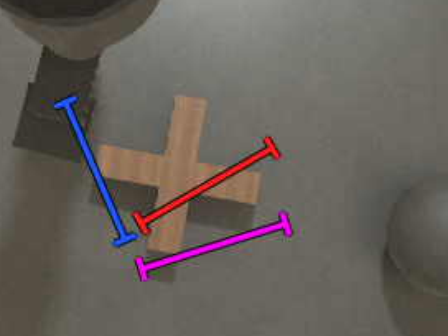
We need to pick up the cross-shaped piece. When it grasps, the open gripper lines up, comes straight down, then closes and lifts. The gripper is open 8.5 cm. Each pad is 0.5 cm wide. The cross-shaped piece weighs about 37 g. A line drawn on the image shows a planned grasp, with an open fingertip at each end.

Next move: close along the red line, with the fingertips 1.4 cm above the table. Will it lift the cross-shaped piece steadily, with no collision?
Yes
